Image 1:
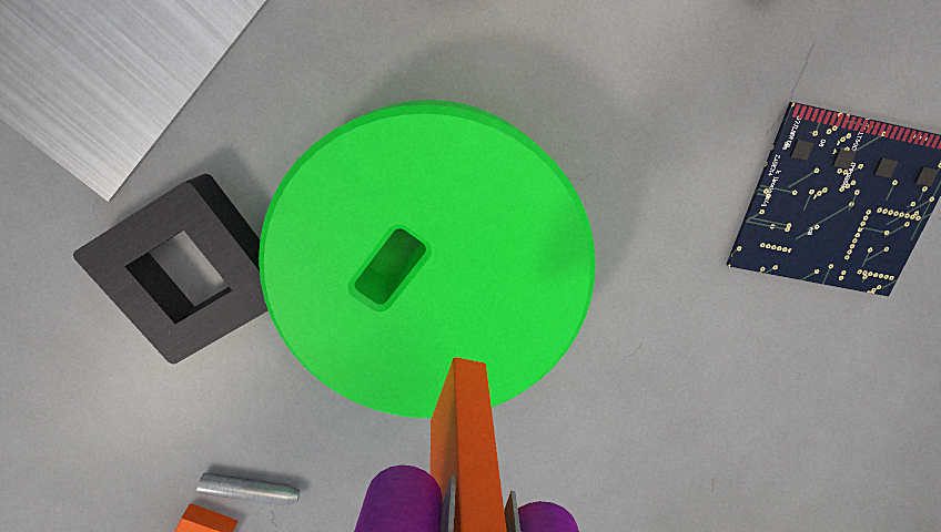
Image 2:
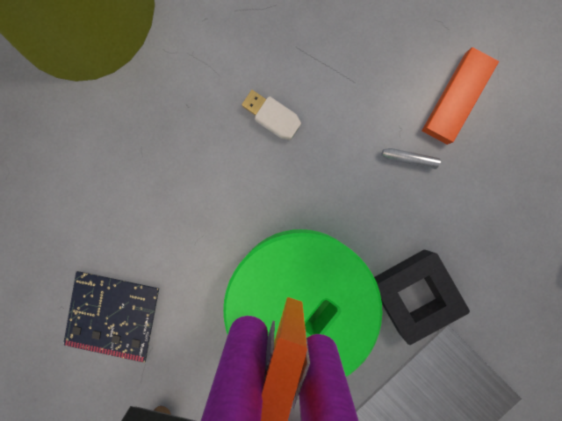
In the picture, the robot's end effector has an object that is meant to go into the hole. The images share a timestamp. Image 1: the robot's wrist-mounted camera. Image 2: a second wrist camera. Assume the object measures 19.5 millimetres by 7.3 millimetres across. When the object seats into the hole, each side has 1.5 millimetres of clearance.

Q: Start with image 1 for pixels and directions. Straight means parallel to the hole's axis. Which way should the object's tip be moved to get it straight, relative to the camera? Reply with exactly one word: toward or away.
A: away

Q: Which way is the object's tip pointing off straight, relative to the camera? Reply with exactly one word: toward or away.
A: toward

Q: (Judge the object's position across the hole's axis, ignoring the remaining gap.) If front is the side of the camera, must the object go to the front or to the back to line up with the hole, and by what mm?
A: To the front, 12.1 mm.

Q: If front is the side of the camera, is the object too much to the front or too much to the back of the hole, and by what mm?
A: Too much to the back, 12.1 mm.

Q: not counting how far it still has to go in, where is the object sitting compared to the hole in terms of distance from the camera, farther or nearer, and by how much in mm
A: farther, 12.1 mm

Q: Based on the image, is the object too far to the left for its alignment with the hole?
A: No

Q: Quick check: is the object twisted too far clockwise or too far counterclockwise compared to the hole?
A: counterclockwise

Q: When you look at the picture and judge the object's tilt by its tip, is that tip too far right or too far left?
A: The tip is too far left.

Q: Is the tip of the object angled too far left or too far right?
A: Too far left

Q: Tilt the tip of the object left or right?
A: Right
